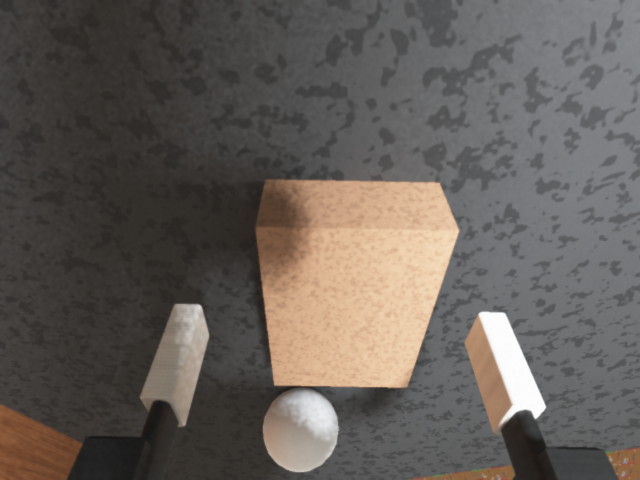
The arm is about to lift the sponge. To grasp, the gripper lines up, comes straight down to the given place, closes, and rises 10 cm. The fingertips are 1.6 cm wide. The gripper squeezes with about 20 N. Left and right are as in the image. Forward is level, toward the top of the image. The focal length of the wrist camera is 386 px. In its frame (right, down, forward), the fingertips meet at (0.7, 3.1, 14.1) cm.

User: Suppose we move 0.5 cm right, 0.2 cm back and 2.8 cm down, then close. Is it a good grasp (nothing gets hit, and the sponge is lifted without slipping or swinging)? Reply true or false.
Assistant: true

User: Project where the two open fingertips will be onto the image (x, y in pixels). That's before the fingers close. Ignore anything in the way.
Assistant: (232, 268) and (461, 275)

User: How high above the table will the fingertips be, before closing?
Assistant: 1.2 cm

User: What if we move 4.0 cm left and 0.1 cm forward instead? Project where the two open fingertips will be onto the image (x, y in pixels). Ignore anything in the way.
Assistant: (94, 318) and (360, 325)

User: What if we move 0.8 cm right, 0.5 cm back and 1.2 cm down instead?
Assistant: (234, 303) and (478, 310)
